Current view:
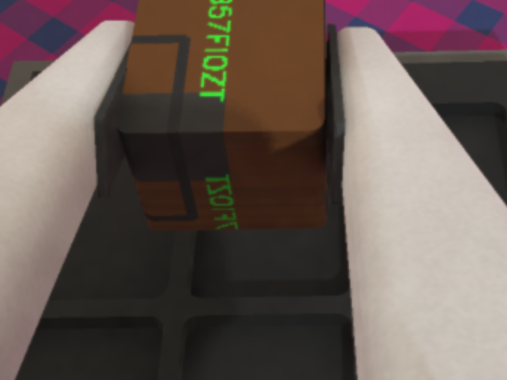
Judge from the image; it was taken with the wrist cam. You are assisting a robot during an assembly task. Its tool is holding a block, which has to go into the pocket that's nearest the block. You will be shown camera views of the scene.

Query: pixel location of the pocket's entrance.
[272, 194]
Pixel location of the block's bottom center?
[243, 122]
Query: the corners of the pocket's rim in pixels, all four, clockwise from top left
[205, 108], [346, 105], [352, 295], [185, 298]
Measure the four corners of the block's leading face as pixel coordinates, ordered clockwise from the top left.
[173, 34], [326, 31], [328, 228], [145, 231]
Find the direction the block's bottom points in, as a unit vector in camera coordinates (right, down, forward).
[0.03, 0.68, 0.73]
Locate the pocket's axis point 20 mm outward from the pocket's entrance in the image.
[264, 133]
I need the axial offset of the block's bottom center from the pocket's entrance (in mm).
28.4 mm
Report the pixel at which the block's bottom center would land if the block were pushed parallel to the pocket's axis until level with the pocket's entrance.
[257, 210]
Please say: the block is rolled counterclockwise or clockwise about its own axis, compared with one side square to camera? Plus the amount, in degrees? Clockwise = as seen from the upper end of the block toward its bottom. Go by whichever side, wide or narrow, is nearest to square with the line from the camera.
clockwise, 10°
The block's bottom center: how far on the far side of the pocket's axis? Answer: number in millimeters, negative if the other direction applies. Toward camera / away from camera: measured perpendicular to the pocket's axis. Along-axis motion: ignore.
-3.2
